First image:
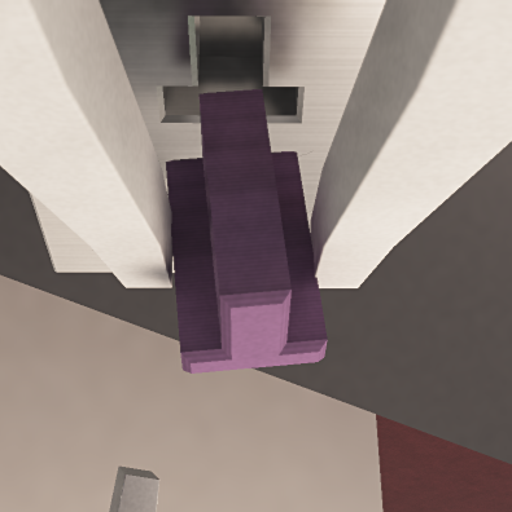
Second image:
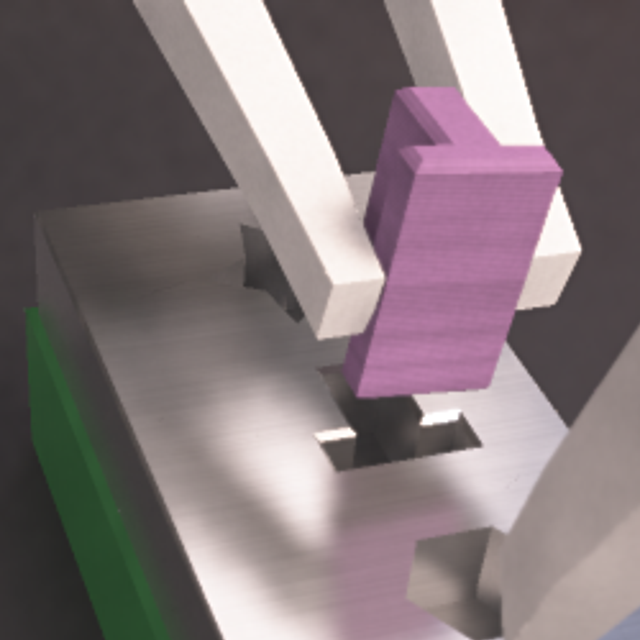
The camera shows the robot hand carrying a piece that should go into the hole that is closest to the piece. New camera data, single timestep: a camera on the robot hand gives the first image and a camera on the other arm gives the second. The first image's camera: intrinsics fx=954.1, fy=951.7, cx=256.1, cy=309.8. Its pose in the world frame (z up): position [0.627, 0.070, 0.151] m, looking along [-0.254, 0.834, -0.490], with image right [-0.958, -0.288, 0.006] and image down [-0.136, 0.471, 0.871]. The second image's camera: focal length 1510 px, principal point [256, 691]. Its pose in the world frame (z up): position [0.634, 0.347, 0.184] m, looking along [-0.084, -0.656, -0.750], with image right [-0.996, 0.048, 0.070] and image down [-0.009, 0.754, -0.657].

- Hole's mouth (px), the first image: [230, 73]
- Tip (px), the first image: [230, 131]
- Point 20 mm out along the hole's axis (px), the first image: [229, 179]
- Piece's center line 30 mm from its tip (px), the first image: [252, 308]
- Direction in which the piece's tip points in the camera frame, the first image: [-0.11, -0.87, 0.48]
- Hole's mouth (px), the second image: [380, 409]
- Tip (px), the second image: [394, 355]
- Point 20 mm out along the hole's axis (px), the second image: [399, 290]
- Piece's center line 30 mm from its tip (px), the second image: [450, 155]
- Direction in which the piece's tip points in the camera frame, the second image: [-0.17, 0.67, 0.72]
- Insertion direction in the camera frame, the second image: [-0.07, 0.66, 0.75]
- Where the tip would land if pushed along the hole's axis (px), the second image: [384, 414]
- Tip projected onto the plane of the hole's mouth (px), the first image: [231, 79]
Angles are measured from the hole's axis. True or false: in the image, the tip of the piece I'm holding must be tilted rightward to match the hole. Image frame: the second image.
True
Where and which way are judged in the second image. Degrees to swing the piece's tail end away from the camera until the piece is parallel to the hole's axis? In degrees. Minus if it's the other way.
-2
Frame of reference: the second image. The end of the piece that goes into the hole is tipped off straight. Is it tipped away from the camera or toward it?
toward
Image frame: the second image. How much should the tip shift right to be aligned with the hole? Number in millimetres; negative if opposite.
-0.7
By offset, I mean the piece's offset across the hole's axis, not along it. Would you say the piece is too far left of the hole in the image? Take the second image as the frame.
No
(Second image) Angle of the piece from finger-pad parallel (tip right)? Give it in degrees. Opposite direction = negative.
-6
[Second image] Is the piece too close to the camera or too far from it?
Too close
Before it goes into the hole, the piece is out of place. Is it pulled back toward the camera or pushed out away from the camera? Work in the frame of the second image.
Pulled back
